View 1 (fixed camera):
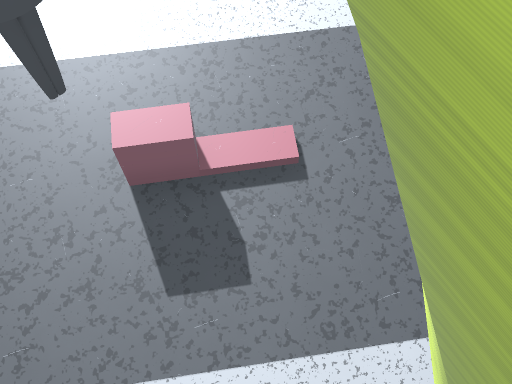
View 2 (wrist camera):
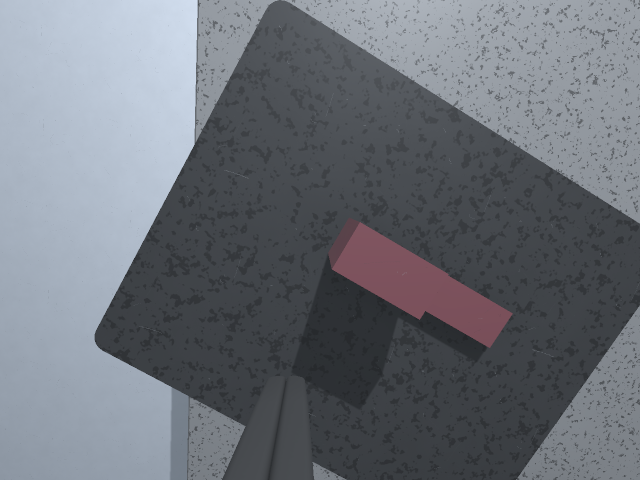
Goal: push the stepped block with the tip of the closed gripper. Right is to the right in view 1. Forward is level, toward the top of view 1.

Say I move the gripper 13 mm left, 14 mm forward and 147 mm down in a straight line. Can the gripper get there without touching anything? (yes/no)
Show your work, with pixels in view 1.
Path of the gripper's tip: [57, 94] to [98, 178]
Height above the table: 183 mm to 36 mm
Nothing is in the way.
Answer: yes
